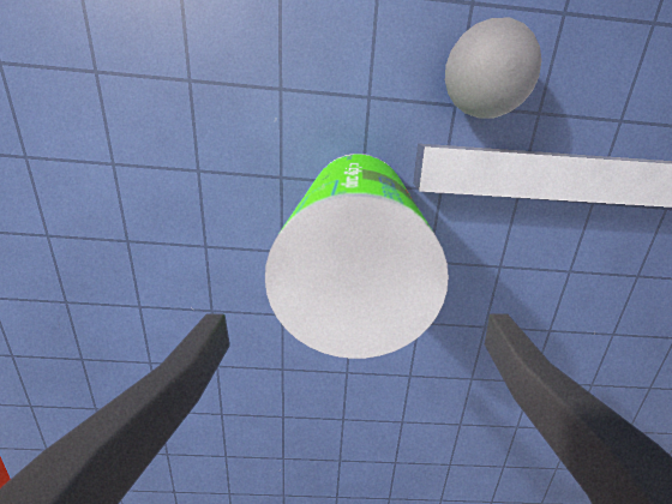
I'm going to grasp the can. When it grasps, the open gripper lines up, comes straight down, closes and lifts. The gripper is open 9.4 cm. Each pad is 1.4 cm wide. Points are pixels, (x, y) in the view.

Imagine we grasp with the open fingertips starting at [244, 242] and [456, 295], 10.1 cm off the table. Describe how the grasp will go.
It's held firmly, and lifts cleanly.
